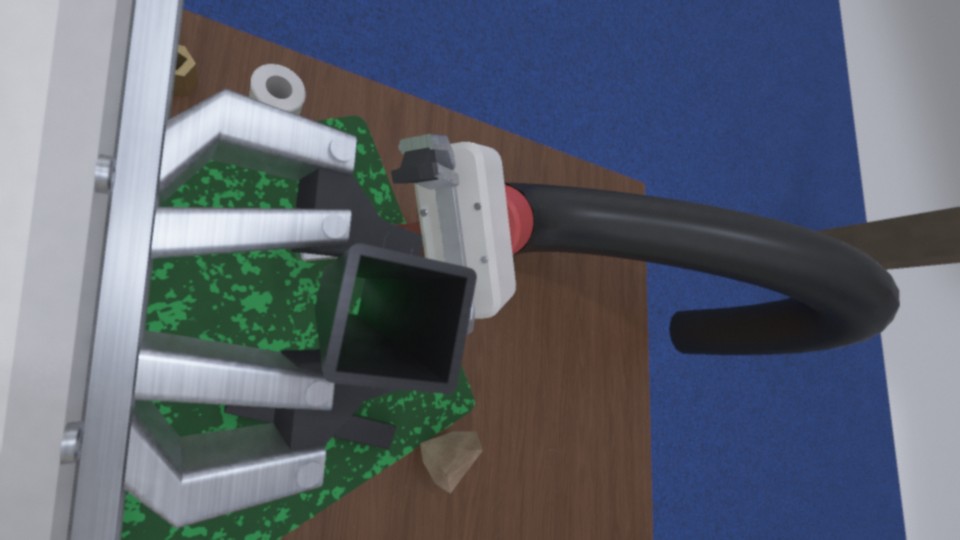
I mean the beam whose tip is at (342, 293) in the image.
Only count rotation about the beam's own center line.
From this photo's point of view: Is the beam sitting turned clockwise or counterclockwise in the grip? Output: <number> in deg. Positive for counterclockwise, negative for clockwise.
-6
